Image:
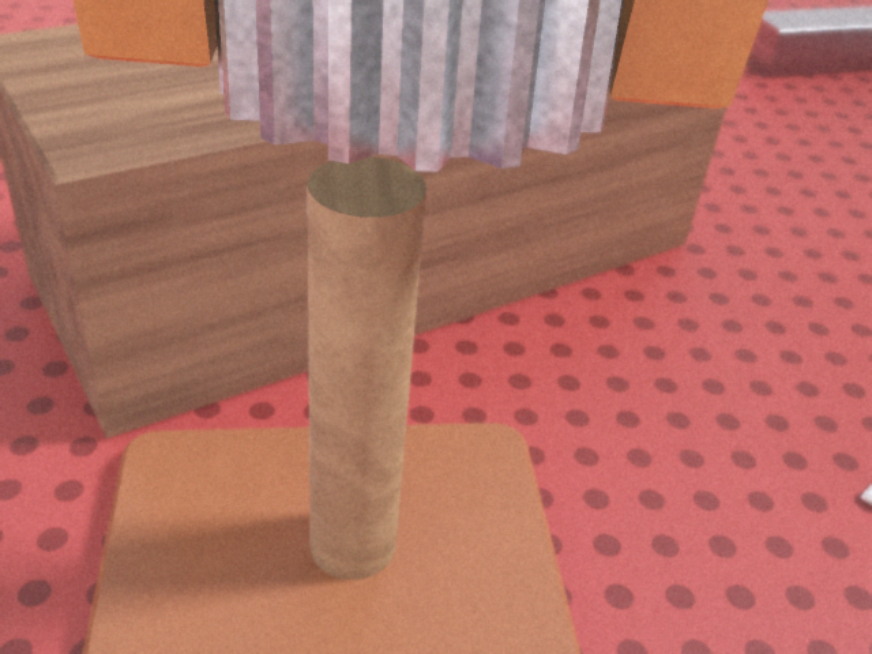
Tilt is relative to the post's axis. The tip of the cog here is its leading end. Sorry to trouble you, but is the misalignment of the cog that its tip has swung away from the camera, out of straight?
No
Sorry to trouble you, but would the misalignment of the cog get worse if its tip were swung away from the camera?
No
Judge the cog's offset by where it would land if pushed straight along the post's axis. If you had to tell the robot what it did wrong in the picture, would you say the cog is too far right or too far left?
I'd say it's too far right.
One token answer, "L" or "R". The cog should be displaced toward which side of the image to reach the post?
L
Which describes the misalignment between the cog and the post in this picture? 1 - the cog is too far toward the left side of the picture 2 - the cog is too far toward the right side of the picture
2
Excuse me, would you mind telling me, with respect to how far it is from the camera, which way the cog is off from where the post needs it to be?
Too near the camera
